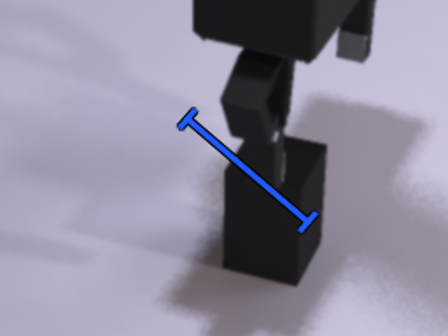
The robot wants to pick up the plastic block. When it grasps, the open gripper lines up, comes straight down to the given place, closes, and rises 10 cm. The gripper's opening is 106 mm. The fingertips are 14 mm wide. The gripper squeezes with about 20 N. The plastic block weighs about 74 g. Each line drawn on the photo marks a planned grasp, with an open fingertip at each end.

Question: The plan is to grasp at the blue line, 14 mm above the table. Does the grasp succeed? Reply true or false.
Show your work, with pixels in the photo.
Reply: Open fingertips: (187, 119) and (307, 221)
Way in: a finger hits the plastic block at (321, 143).
Answer: false
